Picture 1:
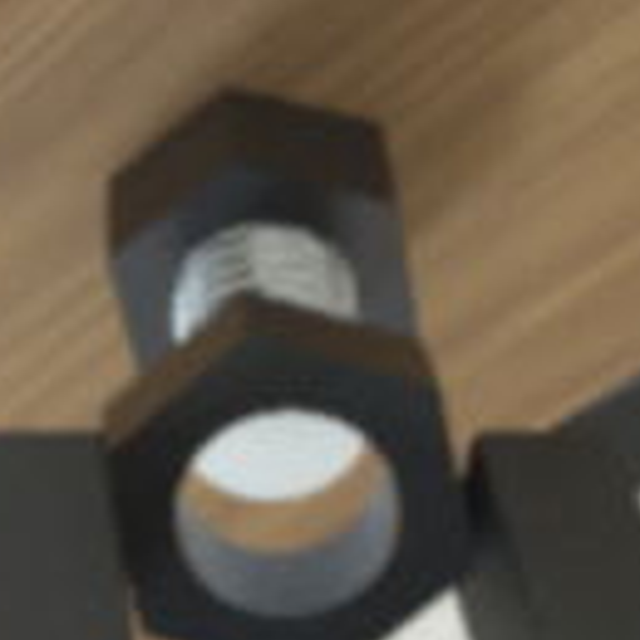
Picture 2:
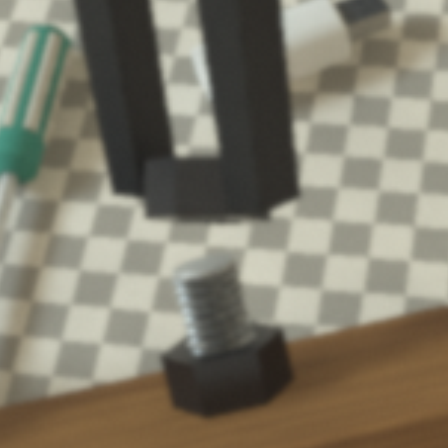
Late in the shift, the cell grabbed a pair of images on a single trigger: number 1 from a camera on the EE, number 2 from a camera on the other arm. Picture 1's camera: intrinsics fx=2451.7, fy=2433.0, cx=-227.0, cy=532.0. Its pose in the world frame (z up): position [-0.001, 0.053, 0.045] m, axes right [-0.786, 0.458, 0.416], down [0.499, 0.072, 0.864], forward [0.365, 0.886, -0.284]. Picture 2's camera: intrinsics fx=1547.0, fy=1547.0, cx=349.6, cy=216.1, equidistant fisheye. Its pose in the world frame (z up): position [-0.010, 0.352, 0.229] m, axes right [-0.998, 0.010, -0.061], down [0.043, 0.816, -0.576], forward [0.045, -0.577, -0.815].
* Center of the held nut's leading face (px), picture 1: (278, 458)
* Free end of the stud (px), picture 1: (274, 434)
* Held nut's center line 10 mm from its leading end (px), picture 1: (287, 514)
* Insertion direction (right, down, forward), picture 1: [0.10, -0.67, 0.73]
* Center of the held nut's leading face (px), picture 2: (207, 220)
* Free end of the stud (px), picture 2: (203, 264)
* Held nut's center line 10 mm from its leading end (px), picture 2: (208, 163)
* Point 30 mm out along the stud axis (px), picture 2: (164, 95)
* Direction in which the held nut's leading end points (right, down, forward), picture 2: [-0.01, 1.00, -0.08]
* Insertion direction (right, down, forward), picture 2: [0.20, 0.95, 0.23]
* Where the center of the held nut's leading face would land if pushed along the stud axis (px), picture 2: (215, 257)
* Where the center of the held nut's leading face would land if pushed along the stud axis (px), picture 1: (272, 388)
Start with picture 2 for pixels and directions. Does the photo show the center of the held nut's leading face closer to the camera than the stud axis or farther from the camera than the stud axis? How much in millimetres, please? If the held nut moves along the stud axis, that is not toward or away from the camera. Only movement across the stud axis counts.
2.9 mm farther
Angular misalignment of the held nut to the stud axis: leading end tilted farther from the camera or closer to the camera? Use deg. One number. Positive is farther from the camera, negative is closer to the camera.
-17
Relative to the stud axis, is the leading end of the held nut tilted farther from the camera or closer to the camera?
Closer
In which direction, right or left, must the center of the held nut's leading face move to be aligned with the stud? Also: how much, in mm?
2.4 mm left
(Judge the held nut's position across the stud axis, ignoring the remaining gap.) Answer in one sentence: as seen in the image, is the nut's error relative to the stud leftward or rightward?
Its error is rightward.
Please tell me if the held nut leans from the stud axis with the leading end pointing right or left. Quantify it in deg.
14° left
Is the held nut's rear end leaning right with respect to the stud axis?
Yes
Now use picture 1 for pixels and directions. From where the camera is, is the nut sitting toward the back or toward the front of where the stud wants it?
front
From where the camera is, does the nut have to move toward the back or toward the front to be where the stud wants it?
back
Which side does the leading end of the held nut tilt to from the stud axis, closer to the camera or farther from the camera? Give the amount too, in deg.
22° farther
